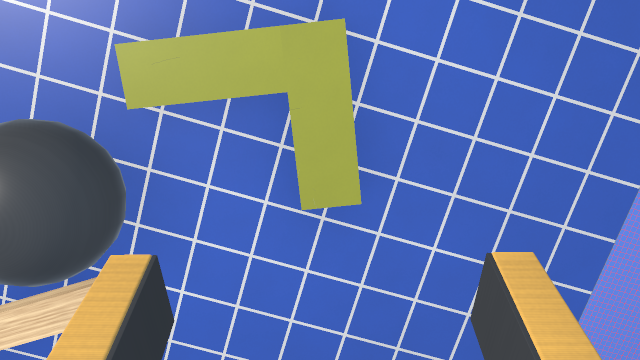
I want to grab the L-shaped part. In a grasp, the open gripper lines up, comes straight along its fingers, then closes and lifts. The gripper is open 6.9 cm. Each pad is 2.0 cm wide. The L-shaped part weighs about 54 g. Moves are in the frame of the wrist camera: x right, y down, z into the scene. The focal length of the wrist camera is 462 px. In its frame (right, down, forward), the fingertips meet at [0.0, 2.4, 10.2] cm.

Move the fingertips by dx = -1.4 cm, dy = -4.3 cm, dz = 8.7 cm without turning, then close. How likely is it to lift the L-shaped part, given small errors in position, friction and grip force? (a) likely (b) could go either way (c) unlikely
b
